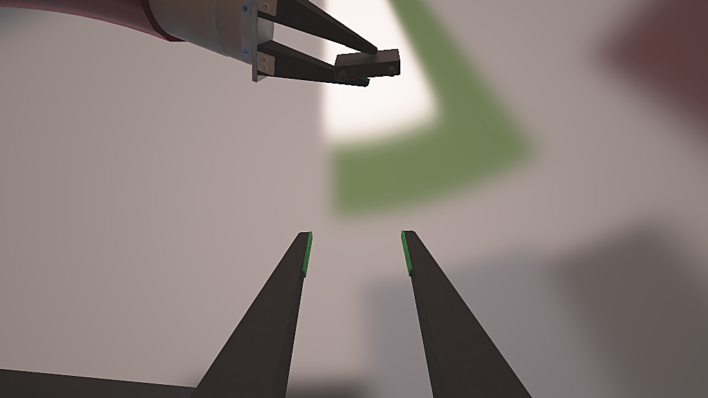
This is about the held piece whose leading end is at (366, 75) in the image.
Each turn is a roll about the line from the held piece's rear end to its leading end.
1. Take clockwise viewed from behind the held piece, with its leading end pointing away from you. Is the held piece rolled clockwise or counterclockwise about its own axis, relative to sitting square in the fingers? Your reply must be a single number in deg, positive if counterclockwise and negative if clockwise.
-19

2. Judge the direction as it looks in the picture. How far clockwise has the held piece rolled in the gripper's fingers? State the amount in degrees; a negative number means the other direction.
-19

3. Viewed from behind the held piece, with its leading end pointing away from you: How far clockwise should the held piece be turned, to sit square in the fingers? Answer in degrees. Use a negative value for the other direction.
-19

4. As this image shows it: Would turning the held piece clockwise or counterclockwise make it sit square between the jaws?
clockwise
